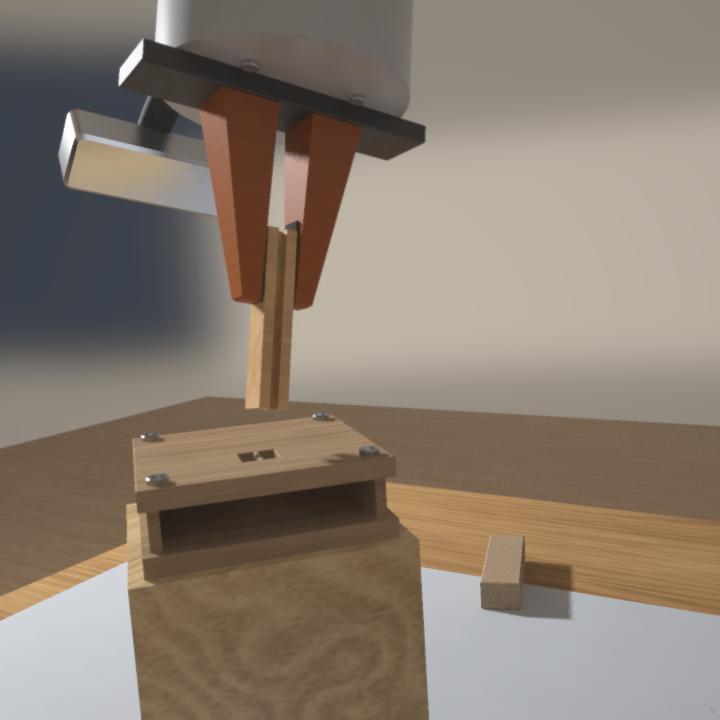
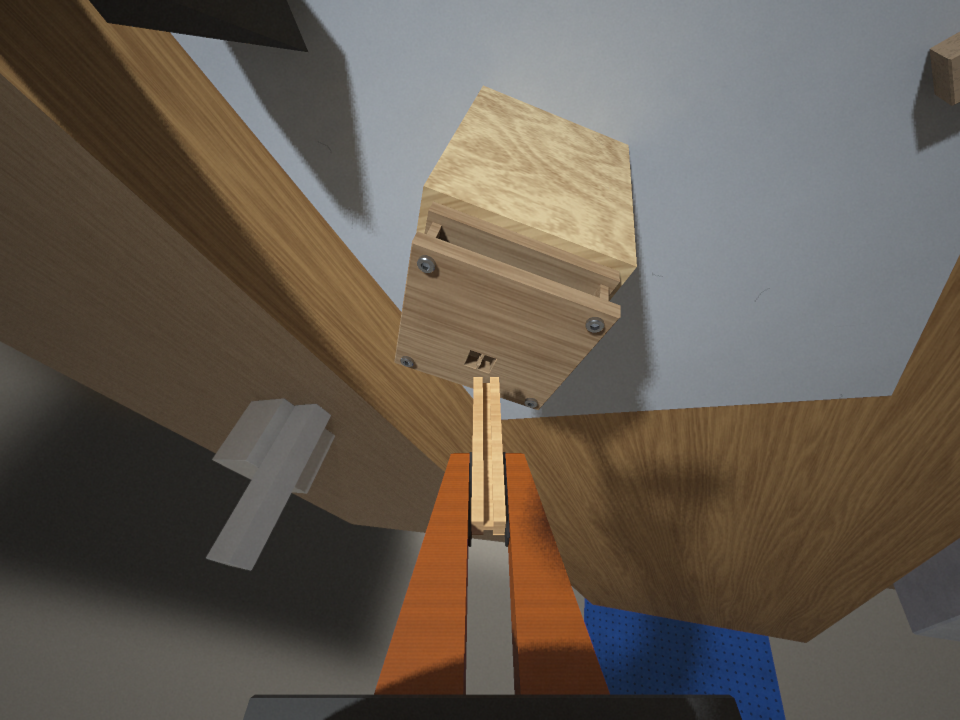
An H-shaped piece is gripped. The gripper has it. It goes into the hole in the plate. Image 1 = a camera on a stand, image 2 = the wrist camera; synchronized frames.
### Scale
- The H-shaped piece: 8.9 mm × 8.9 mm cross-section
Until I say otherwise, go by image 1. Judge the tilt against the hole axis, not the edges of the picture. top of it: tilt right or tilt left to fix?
left

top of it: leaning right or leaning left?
right

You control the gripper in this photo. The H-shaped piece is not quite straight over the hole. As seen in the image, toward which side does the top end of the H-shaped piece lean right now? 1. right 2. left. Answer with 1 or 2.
1

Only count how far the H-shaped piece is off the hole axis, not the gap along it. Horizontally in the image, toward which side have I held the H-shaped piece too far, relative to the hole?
The right.

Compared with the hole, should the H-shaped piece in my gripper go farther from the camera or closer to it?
It should go closer to the camera.

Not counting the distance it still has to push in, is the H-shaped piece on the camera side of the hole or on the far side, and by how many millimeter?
On the far side, 4.6 mm.

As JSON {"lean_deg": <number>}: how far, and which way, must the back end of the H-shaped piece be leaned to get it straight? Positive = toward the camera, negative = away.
{"lean_deg": 12}

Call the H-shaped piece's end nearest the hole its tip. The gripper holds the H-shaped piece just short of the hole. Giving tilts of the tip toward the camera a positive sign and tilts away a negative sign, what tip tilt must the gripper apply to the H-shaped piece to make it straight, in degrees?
-12°

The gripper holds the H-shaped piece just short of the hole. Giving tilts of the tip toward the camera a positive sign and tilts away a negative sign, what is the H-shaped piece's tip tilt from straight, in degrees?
+12°
